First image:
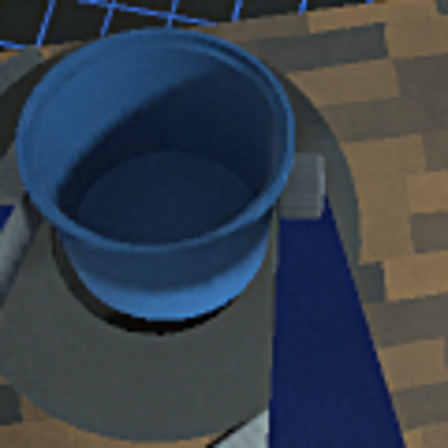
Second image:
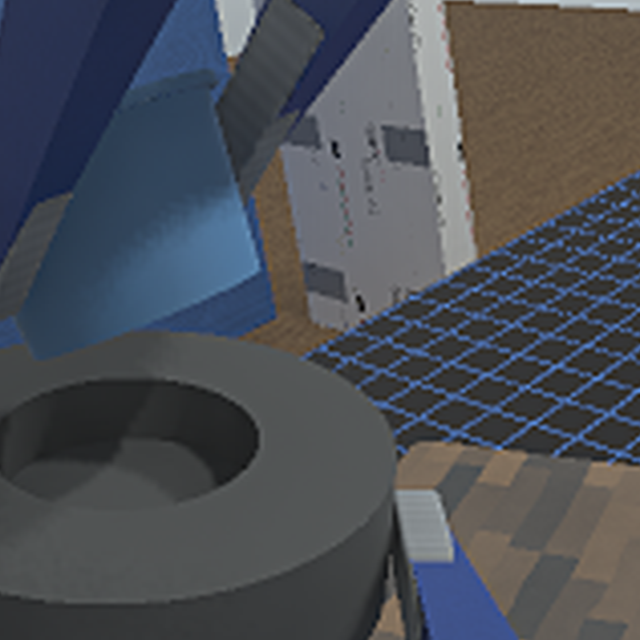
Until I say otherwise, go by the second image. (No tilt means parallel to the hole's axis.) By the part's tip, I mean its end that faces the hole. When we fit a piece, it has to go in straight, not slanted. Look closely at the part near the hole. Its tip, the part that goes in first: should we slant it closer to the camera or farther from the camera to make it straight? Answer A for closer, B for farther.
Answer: B
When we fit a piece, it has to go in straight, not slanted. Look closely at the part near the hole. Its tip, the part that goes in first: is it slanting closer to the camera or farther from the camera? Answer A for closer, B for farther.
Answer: A
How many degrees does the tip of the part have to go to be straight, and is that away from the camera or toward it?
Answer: 19°, away from the camera
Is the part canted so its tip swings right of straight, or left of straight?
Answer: Right
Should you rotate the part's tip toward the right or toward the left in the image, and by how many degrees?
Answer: Toward the left, 20°
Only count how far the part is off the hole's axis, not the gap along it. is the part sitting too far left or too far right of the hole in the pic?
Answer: too far right
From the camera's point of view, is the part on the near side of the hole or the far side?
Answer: The far side.
